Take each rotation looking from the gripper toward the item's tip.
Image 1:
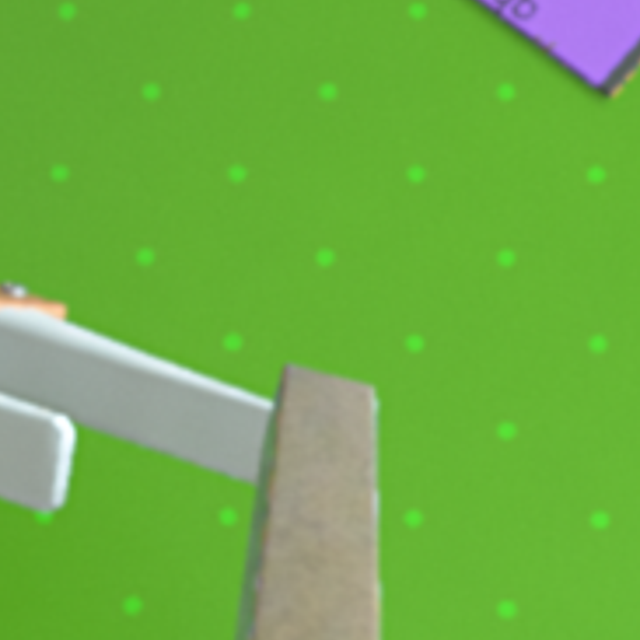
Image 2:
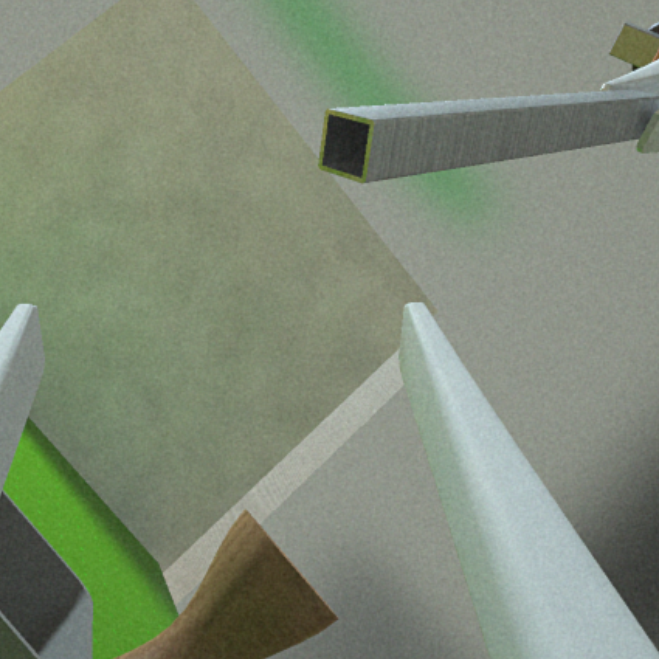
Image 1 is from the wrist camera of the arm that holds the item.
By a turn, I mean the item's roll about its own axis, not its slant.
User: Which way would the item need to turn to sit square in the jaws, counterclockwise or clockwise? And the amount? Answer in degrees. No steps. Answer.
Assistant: 15.2 degrees counterclockwise
